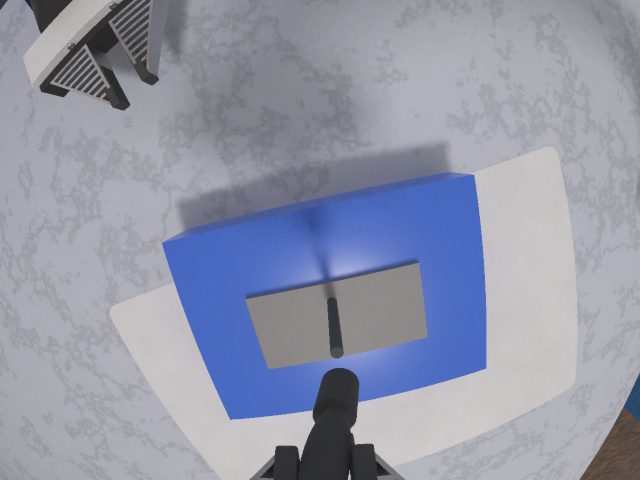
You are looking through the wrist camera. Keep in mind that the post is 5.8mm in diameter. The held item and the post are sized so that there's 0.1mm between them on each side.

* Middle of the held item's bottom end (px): (340, 383)
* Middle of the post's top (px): (337, 352)
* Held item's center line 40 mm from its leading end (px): (326, 458)
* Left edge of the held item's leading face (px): (321, 384)
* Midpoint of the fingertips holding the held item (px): (324, 455)
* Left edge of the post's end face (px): (330, 353)
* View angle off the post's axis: 32.1°
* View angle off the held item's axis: 31.6°
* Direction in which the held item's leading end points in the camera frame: [0.14, -0.12, 0.98]
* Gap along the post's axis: 24.9 mm
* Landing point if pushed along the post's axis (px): (336, 348)
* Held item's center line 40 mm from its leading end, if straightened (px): (348, 468)
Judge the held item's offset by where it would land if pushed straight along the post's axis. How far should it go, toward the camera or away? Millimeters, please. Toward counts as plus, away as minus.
-2.1 mm
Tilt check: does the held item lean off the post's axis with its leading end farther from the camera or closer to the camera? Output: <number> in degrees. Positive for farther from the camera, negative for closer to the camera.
6.7
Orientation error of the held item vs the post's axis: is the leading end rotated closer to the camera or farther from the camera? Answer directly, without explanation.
Farther
